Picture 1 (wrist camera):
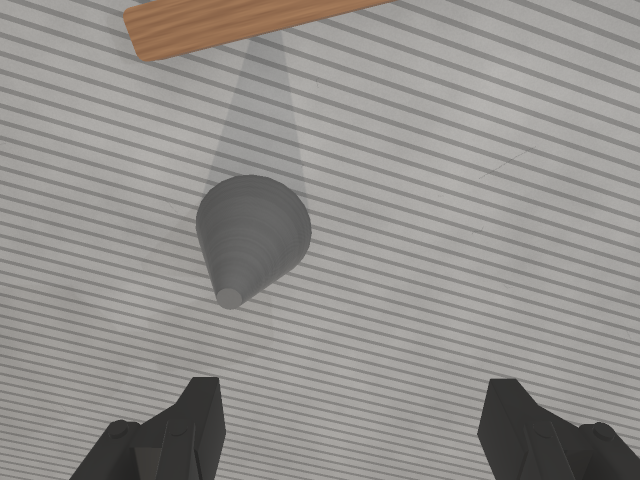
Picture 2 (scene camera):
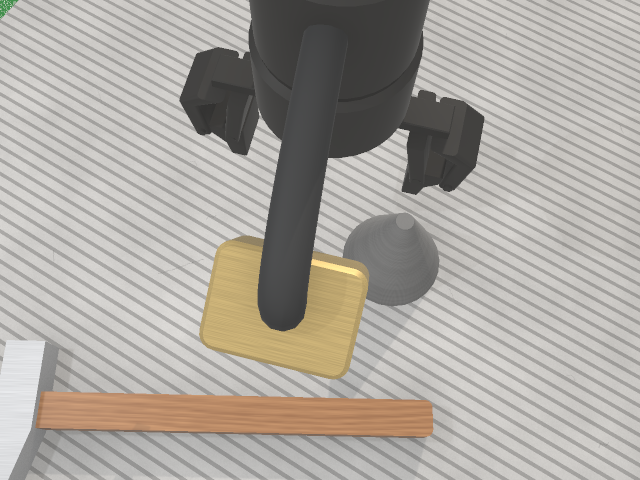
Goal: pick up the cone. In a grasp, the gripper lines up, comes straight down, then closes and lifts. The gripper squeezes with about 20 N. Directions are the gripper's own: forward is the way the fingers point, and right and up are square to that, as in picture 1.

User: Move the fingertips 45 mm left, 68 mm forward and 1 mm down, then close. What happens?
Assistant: It's held firmly, and lifts cleanly.
